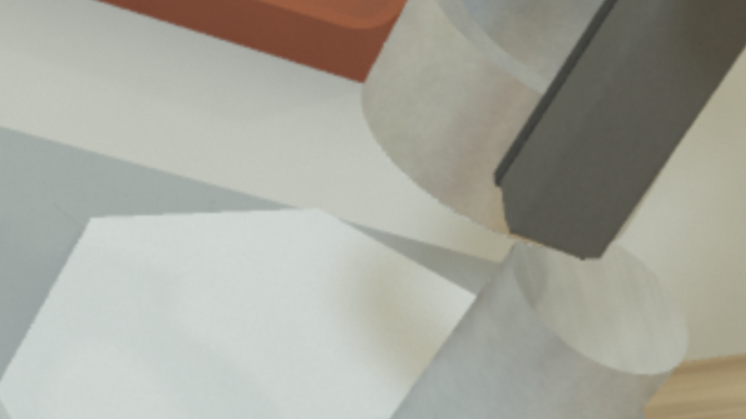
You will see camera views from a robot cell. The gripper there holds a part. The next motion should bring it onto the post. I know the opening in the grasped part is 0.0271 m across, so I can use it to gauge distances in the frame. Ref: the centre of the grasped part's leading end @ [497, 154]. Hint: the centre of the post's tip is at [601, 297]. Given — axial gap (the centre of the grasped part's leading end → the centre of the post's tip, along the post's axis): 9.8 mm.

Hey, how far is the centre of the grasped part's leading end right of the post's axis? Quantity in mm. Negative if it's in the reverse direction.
-19.7
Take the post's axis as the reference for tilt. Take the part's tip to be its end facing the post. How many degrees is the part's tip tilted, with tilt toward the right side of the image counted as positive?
5°
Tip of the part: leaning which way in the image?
Right
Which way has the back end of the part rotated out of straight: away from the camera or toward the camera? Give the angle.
Away from the camera, 4°
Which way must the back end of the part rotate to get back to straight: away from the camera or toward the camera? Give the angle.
Toward the camera, 4°
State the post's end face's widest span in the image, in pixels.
204 px
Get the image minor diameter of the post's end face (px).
110 px
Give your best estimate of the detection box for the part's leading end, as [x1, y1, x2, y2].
[360, 62, 629, 252]
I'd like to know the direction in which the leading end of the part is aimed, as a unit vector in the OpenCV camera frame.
[-0.48, 0.75, 0.46]
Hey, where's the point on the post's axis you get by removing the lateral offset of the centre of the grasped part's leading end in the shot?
[643, 241]
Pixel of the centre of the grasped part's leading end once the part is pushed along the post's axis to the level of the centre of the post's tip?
[457, 213]
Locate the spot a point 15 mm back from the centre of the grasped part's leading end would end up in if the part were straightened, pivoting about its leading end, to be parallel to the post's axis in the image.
[562, 61]
